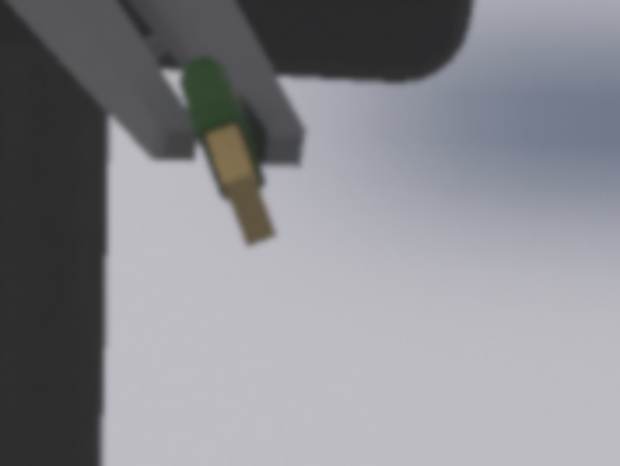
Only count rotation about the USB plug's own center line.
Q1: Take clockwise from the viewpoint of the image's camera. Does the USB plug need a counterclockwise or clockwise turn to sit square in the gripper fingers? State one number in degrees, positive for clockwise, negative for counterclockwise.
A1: 28
